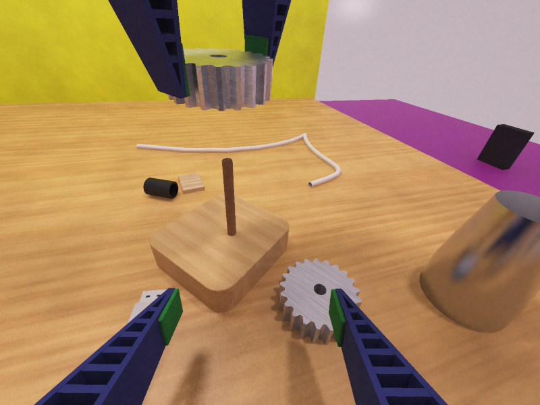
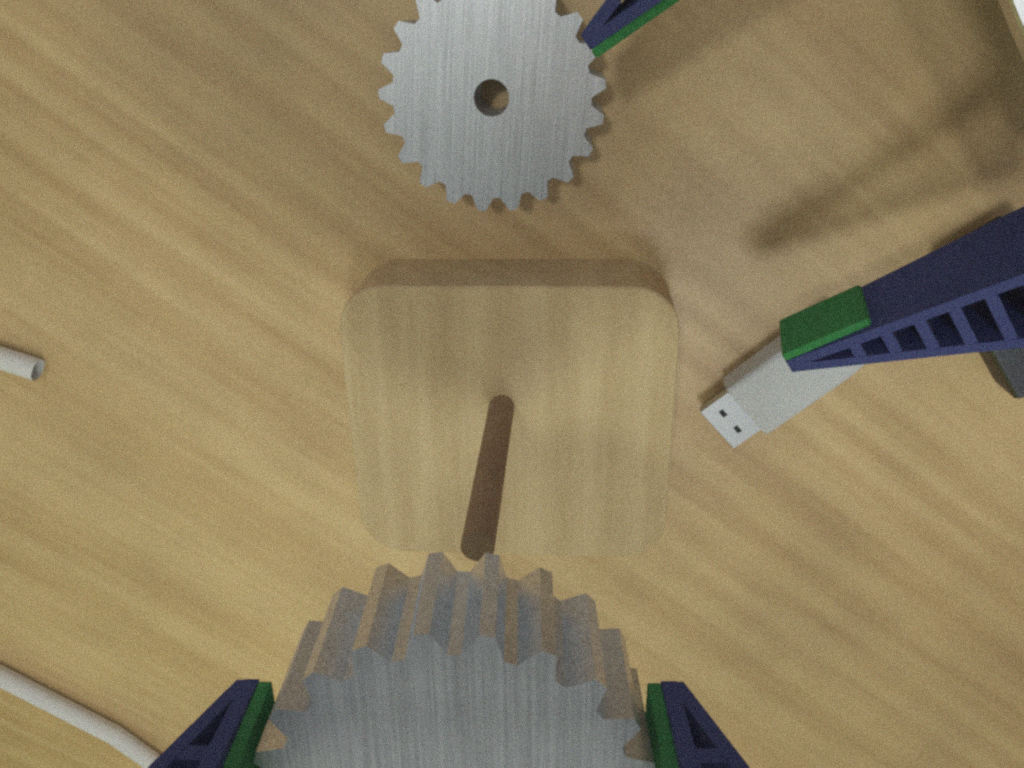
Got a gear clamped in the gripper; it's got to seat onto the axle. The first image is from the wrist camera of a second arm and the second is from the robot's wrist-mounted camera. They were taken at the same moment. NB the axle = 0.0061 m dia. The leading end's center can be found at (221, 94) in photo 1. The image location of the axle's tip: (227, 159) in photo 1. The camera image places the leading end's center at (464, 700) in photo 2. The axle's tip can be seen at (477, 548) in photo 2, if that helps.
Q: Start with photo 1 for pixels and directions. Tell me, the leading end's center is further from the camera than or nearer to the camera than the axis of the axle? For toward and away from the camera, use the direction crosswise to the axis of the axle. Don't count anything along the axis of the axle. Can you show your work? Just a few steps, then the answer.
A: Photo 1: leading end at (221, 94), axle at (227, 159)
Photo 2: leading end at (464, 700), axle at (477, 548)
Let g be the gap along the axis, d the offset away from photo 1's camera, and s the offset to the right in photo 1
s ≈ -0.9 mm
In photo 1 it looks 31.2 mm out along the axis: 0.91 g + 0.42 d = 31.2
In photo 2 it looks 1.7 mm across the axis (right is positive): -0.57 d - 0.82 s = 1.7
Solving: g = 35.1 mm, d = -1.7 mm
So: Nearer
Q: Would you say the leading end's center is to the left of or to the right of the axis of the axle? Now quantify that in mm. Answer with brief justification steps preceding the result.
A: Leading end at (221, 94), axle at (227, 159)
Gap along the axis ≈ 35.2 mm
Pushed straight on, it lands at (225, 161)
Its miss has a component of 1.6 px to the left
Scale that way ≈ 1.78 px/mm
Offset = 1.6 / 1.78 = 0.9 mm
So: 0.9 mm left
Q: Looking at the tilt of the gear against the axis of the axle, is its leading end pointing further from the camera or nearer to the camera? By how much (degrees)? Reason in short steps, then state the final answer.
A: If it were straight, the gear would be seen about 79° from end-on
It's seen about 75° from end-on
Its rear end leans 79 - 75 = 4° nearer to the camera, so its leading end points further from the camera
So: 4° further
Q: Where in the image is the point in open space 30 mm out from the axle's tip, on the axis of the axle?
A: (223, 104)
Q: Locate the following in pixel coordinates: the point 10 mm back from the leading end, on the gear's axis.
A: (219, 70)
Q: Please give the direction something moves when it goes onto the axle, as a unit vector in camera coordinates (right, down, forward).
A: [-0.04, 0.82, 0.57]
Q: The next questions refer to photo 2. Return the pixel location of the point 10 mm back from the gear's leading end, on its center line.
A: (458, 758)
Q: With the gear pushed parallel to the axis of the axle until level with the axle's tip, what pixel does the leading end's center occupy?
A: (487, 546)
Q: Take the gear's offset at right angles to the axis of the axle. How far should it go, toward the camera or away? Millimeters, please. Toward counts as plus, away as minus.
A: -0.9 mm
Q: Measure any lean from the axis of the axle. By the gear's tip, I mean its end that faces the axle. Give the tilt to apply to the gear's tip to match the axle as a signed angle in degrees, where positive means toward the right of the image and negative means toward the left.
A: +2°
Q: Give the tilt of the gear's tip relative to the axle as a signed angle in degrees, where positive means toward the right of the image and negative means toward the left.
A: -2°
